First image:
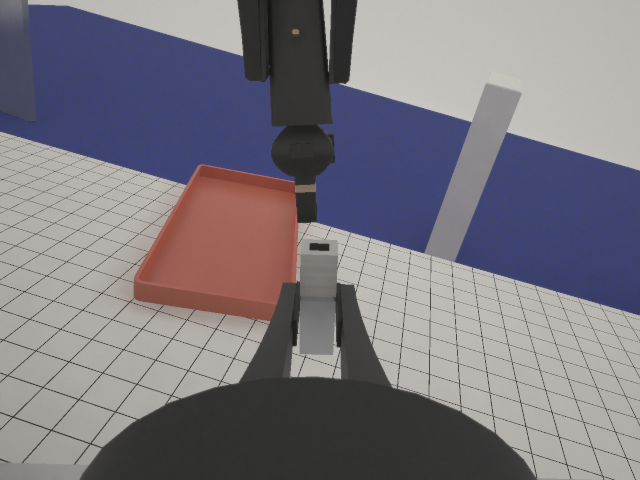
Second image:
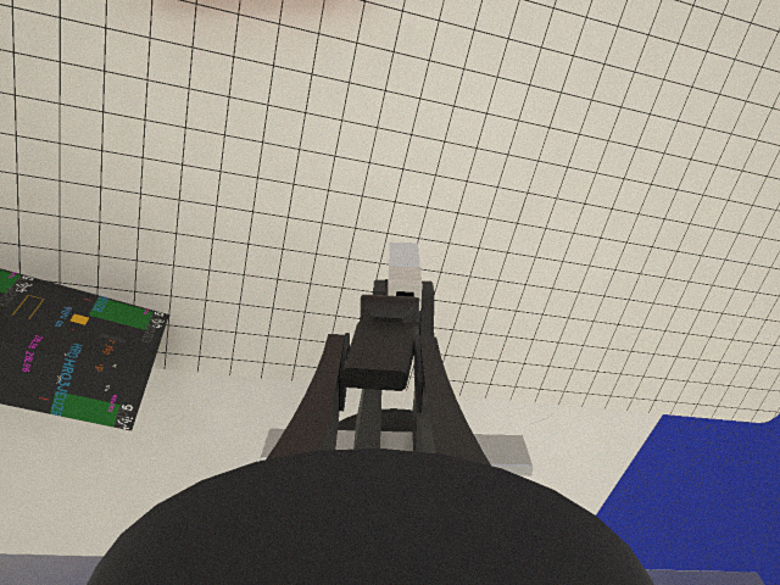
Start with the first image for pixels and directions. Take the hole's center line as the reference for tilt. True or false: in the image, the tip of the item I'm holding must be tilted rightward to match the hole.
False

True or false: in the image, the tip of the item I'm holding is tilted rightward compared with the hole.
True

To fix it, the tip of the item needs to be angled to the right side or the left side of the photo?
It needs to be angled to the left side.

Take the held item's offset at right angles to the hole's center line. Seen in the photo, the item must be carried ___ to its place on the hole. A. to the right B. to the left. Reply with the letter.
A

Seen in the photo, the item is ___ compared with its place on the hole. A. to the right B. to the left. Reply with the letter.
B

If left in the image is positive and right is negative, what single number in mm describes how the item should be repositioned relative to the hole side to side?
-3.9 mm

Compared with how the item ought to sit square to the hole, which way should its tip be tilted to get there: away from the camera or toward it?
Away from the camera

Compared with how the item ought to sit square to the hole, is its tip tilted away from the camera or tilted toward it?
Toward it

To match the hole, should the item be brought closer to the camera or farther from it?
Closer

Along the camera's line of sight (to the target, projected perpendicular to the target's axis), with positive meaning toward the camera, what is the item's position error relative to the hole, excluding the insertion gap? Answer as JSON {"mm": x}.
{"mm": -0.9}
